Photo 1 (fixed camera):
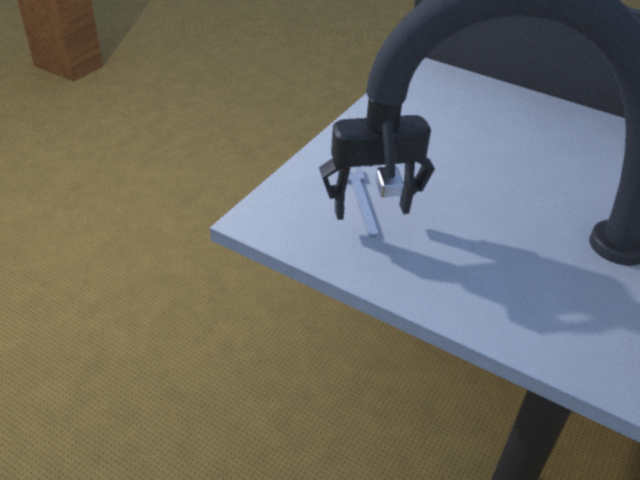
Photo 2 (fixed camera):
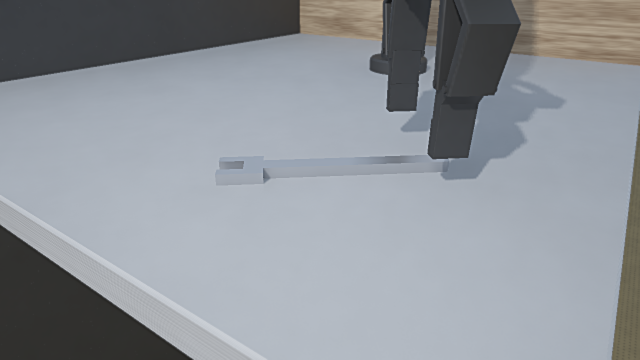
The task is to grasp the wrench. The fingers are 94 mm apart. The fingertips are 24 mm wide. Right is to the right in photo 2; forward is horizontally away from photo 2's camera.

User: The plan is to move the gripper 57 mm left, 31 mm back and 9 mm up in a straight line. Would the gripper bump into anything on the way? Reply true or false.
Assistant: false
